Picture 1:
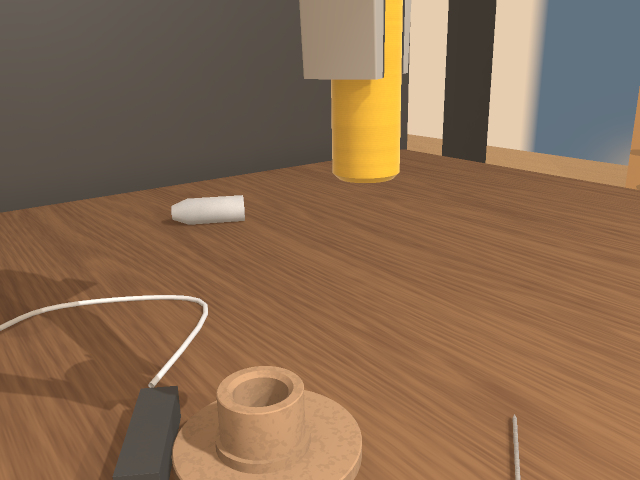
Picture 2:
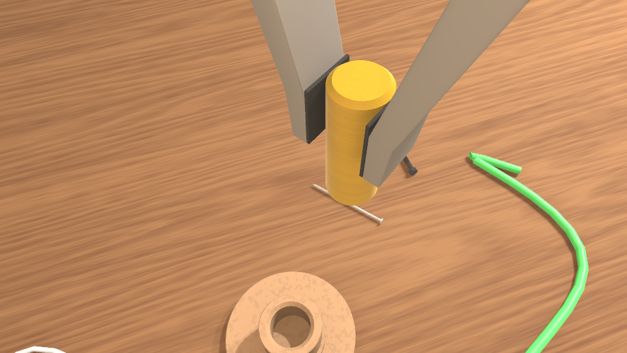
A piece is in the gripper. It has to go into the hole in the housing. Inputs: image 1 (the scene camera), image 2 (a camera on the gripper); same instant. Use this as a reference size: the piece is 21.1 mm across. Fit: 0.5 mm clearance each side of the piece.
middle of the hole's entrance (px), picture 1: [260, 387]
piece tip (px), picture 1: [365, 177]
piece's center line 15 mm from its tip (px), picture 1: [365, 129]
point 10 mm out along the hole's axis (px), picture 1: [259, 365]
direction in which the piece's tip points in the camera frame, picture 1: [0.02, 0.95, 0.31]
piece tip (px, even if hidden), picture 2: [351, 185]
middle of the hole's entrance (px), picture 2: [290, 325]
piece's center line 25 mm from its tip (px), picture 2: [355, 147]
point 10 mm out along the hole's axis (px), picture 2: [288, 320]
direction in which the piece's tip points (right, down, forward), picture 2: [0.03, 0.56, 0.83]
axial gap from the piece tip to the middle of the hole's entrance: 87.6 mm
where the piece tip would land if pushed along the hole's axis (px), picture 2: [343, 268]
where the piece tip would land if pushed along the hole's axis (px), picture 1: [364, 414]
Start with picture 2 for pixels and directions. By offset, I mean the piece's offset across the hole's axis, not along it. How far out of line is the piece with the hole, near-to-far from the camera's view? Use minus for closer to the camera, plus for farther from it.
+31.3 mm
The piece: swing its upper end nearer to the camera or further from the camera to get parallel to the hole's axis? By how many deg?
0°
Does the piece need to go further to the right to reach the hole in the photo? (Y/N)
N
